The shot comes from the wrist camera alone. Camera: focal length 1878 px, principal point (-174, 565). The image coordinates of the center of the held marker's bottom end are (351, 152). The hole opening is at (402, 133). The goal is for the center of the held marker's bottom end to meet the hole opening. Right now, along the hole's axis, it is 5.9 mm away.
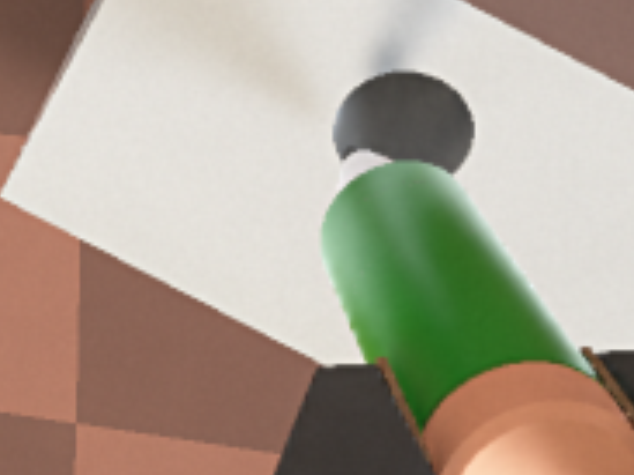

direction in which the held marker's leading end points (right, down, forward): [0.09, -0.47, 0.88]
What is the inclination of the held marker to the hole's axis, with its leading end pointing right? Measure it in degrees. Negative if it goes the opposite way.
-12
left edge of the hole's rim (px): (333, 121)
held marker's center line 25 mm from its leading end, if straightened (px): (320, 275)
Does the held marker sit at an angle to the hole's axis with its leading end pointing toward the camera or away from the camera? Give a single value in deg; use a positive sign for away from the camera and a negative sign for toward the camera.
17
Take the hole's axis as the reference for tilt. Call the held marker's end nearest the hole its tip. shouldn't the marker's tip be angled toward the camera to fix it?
yes
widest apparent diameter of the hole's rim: 142 px
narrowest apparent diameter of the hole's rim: 120 px
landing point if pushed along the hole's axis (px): (357, 126)
